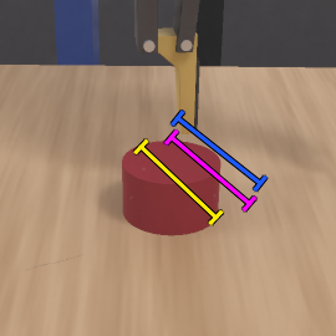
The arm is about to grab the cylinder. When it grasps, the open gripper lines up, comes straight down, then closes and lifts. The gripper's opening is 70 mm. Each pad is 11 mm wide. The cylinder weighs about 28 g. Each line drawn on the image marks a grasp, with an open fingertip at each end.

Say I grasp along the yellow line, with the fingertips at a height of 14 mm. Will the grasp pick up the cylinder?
Yes.
